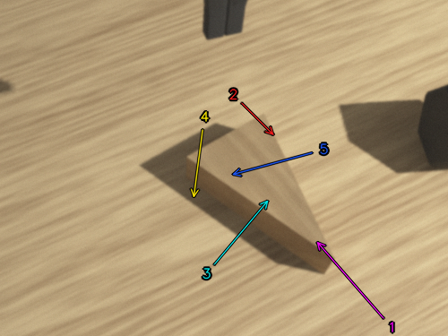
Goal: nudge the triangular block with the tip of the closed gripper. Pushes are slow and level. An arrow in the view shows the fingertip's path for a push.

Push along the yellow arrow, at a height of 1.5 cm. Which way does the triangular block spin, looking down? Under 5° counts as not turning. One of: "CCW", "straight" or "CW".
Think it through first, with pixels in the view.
The push goes from (202, 129) to (193, 196).
In the view, it goes mostly down.
The center of mass is at (256, 183).
The push's line passes left of the center of mass.
Pushing down, left of the center of mass, turns it counterclockwise.
Answer: CCW
